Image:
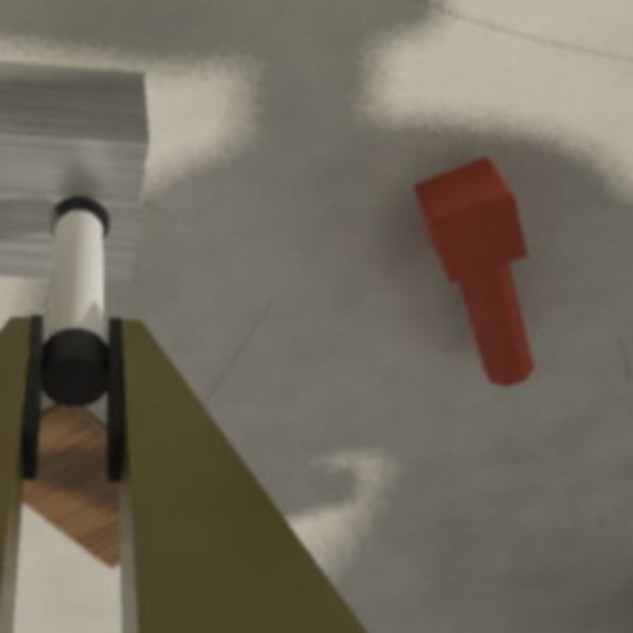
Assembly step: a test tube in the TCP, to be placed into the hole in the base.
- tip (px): [79, 228]
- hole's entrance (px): [78, 223]
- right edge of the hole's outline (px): [110, 224]
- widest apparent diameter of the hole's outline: 63 px
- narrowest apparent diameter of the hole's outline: 53 px
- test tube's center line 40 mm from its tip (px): [74, 381]
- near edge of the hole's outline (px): [79, 196]
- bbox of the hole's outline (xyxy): [47, 196, 110, 249]
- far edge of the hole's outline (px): [77, 249]
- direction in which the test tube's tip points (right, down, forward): [0.01, -0.67, 0.74]
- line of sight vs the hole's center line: 33°
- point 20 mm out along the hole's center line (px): [76, 288]
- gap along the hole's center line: 7.2 mm
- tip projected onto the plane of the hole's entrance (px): [79, 206]
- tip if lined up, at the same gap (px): [78, 245]
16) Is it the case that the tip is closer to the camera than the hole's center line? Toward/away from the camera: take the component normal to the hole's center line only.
yes
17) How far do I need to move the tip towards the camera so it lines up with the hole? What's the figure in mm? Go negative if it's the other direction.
-3.7
